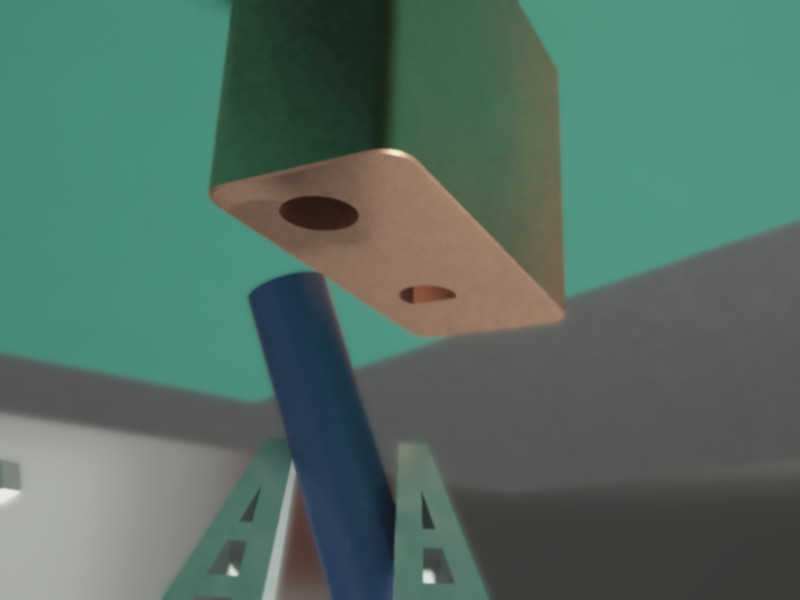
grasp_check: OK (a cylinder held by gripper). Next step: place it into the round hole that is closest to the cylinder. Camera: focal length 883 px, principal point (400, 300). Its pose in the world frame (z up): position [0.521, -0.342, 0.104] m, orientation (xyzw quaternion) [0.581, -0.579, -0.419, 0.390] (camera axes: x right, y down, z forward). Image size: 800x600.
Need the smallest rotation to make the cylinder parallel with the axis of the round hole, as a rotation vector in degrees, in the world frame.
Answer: [-20, 3, 0]

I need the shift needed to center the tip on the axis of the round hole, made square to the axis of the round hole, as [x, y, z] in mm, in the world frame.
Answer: [0.3, -3.6, 0.0]

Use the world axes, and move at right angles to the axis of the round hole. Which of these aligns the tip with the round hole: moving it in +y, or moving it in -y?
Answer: -y

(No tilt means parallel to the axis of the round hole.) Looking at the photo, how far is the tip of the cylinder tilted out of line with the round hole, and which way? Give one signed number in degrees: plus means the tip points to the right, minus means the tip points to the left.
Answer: -20°

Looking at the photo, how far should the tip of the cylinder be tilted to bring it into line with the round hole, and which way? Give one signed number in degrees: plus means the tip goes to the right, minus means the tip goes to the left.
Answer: 20°

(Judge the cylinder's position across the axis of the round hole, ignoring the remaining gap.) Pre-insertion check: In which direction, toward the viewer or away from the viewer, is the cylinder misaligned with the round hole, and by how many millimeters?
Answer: Away from the viewer, 1 mm

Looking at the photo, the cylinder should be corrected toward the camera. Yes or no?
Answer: Yes

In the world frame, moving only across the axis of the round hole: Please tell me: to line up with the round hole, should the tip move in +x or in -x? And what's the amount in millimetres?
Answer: 0 mm

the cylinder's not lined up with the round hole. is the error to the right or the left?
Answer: to the left
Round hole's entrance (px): (319, 213)
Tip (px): (286, 289)
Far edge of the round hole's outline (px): (317, 230)
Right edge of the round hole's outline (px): (358, 217)
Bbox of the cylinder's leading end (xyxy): [247, 271, 325, 305]
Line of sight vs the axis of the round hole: 65 degrees
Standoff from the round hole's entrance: 11 mm
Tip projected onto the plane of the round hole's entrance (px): (293, 214)
